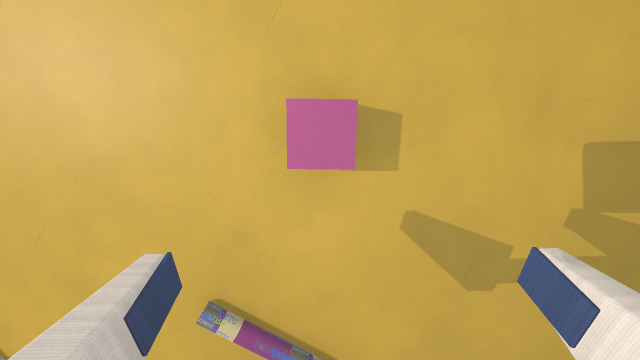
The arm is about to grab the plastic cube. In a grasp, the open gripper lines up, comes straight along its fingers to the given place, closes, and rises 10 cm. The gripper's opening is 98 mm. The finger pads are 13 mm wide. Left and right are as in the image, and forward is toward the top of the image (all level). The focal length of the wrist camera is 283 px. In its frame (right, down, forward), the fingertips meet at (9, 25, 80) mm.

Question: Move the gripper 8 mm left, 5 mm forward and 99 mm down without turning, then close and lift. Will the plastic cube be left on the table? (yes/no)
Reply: yes
